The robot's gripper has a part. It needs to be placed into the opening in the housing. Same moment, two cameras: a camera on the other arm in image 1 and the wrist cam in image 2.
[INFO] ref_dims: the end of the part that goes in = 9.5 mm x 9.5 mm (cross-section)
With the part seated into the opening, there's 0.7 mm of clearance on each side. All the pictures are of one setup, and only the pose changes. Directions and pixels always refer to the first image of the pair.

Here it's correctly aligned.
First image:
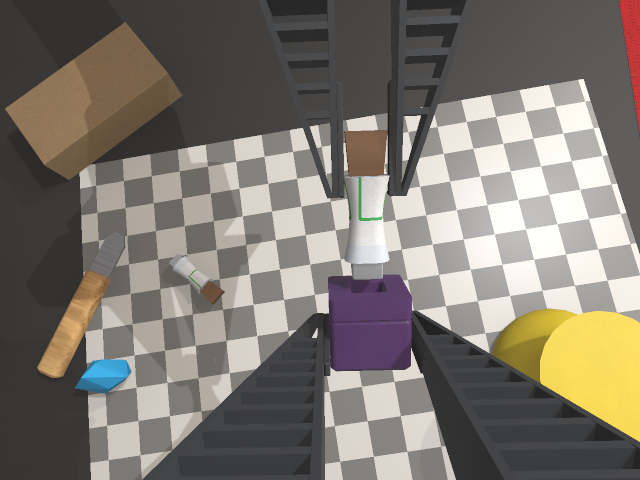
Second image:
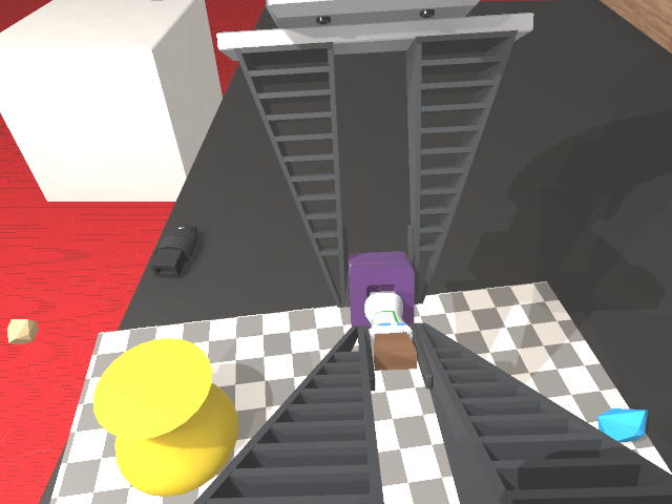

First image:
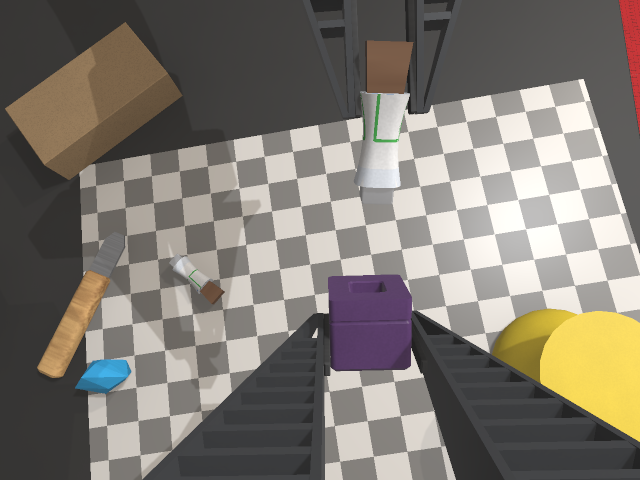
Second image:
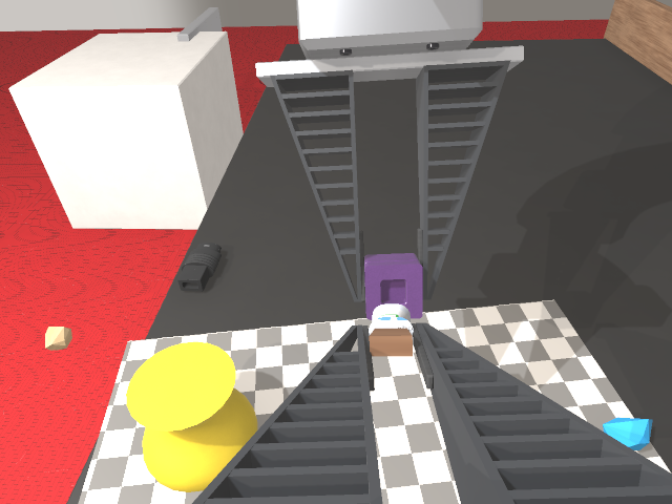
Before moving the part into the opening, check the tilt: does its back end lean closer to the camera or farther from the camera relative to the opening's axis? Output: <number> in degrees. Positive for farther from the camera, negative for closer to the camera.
-9
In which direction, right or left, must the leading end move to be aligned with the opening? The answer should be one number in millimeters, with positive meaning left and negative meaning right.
3
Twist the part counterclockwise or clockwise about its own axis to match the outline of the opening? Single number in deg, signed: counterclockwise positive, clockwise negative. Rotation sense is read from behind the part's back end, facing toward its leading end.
0
